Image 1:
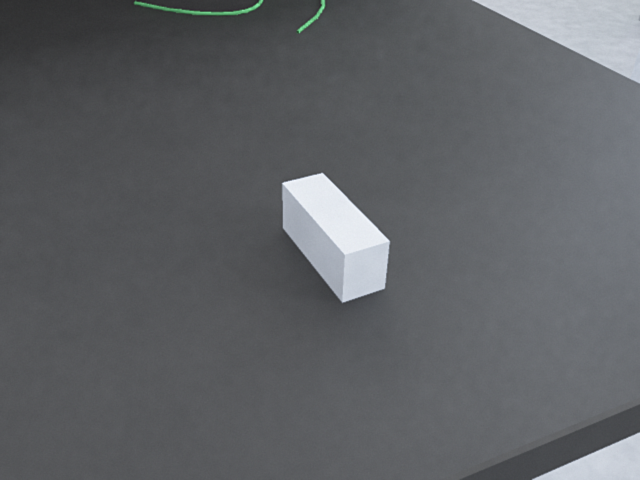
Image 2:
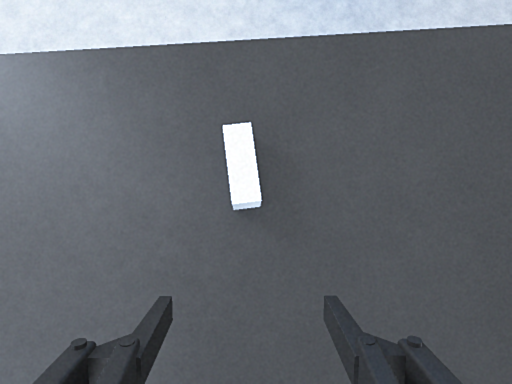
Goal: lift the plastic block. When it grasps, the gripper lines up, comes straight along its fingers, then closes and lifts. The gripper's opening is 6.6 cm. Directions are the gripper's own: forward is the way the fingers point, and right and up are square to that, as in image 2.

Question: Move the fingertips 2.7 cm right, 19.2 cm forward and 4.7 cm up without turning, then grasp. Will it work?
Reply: No
